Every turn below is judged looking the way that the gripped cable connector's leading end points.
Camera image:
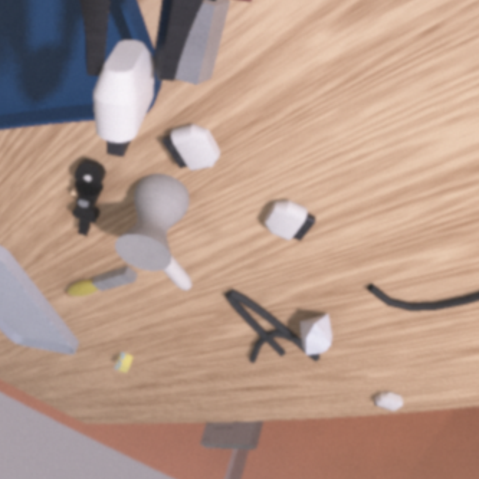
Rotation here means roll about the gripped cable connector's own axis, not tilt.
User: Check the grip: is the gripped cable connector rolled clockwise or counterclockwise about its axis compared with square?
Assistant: clockwise
